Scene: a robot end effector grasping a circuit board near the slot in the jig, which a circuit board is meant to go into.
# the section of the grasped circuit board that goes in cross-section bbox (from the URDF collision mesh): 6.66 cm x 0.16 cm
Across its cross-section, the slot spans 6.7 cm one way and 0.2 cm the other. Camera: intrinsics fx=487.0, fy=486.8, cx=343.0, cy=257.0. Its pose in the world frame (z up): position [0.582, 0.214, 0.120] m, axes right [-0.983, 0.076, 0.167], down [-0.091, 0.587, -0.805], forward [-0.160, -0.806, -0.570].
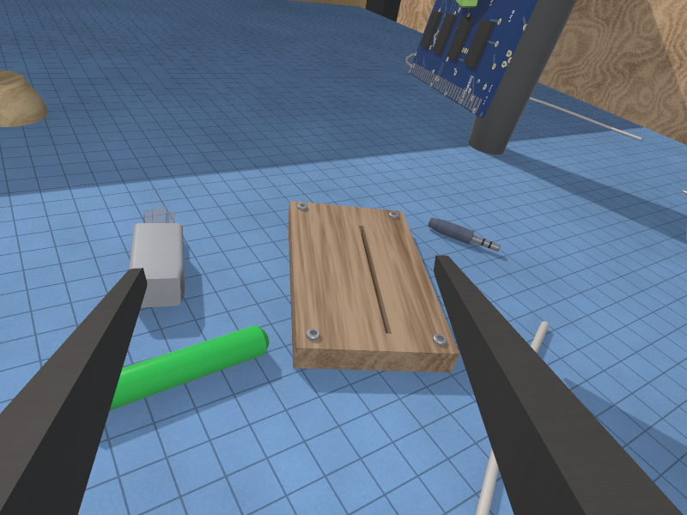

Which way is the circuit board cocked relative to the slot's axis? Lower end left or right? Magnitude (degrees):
left, 7°
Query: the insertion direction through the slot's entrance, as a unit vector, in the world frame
[0.00, 0.00, -1.00]
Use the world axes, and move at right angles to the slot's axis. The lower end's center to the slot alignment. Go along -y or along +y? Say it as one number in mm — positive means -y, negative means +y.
-1
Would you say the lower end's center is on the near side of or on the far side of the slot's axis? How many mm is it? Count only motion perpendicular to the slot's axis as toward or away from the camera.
far side, 3 mm
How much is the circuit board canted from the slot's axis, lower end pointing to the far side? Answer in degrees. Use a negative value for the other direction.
-10
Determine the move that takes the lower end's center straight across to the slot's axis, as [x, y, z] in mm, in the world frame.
[6.6, 1.5, 0.0]
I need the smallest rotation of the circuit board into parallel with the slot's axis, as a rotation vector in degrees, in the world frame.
[-7, 10, 0]
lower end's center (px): [438, 91]
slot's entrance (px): [372, 272]
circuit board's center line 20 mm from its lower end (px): [466, 23]
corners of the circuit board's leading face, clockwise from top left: [409, 73], [413, 74], [481, 117], [476, 115]
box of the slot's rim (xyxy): [358, 226, 391, 331]
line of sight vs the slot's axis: 54°
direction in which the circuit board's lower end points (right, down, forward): [-0.32, 0.85, 0.43]
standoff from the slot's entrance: 71 mm
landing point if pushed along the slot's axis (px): [388, 271]
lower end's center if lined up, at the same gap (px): [419, 89]
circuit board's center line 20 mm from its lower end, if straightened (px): [458, 21]
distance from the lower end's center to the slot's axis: 7 mm
